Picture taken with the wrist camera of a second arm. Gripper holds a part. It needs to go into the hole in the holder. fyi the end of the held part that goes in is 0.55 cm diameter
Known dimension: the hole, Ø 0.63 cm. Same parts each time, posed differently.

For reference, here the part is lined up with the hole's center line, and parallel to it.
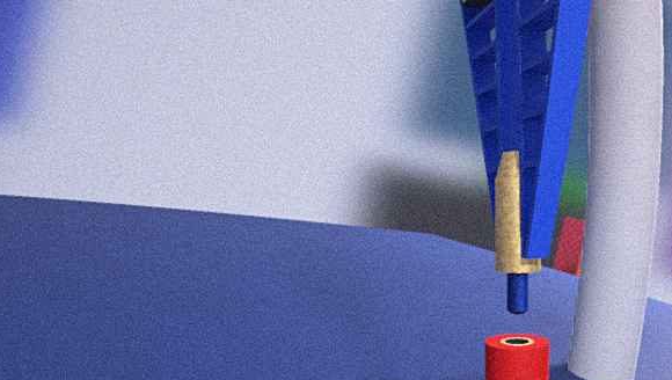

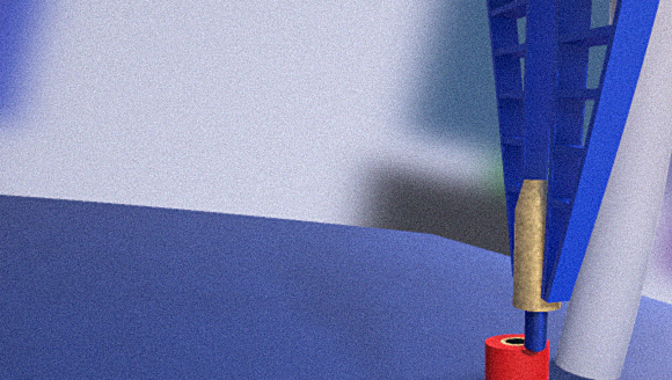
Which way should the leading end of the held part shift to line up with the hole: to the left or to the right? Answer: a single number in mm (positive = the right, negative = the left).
-4
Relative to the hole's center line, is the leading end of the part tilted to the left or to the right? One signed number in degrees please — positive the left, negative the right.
1.2
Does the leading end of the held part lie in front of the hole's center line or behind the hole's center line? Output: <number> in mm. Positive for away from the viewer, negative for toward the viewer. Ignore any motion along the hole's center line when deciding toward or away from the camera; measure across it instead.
-9
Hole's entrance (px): (517, 341)

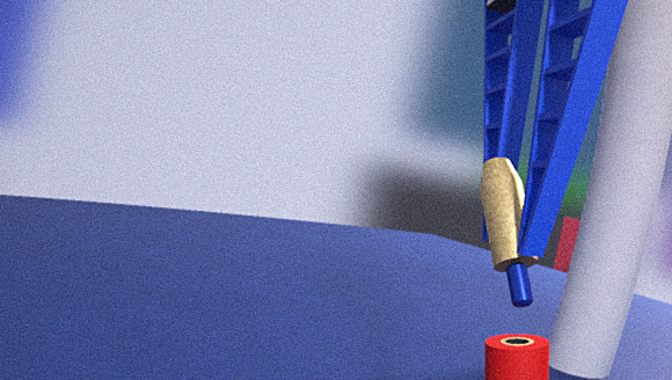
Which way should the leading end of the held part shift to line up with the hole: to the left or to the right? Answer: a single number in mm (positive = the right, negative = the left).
-1
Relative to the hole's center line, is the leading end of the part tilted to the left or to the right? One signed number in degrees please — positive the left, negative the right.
-10.6
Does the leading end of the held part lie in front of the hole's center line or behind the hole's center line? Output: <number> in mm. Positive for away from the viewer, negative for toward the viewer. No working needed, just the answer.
-2
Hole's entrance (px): (517, 341)

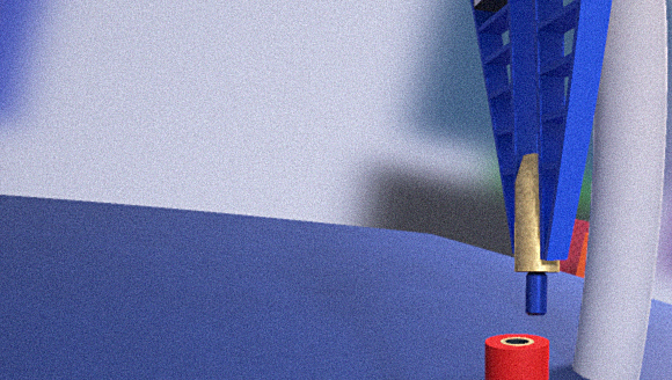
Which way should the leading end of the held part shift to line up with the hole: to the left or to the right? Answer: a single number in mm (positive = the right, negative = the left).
-5
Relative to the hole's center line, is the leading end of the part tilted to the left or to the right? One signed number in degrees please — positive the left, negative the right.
0.4
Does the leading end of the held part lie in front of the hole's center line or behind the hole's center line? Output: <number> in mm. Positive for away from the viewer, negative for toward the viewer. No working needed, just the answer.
-2
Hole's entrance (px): (517, 341)
